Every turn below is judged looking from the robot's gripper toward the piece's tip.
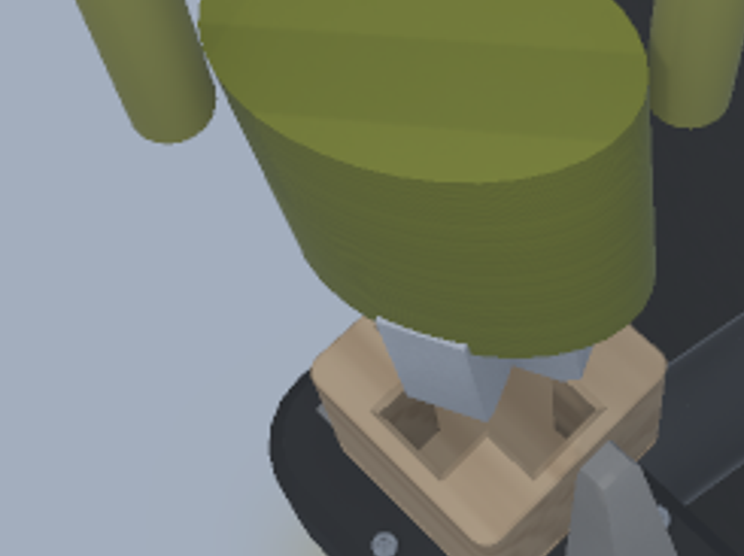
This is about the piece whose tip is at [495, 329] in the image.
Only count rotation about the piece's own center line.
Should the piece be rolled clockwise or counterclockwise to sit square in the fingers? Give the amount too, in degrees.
23° counterclockwise
